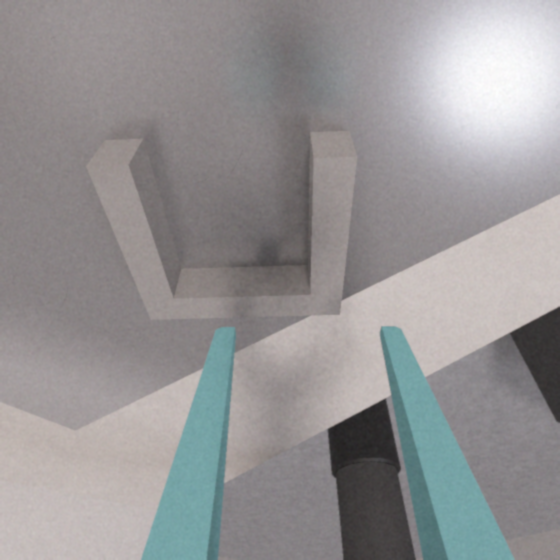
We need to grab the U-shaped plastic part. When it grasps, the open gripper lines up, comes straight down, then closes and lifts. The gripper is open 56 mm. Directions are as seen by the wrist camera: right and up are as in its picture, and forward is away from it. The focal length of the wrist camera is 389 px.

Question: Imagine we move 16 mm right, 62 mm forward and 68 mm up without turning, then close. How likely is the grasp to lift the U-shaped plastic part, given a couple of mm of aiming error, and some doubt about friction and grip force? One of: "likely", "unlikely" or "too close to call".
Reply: likely

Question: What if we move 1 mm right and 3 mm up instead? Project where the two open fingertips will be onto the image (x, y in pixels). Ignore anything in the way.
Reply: (237, 322) and (382, 321)

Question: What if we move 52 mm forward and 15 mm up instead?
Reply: (246, 288) and (354, 287)

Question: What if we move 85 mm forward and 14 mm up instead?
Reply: (251, 289) and (344, 289)

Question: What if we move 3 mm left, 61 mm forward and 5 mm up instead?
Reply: (243, 306) and (346, 305)
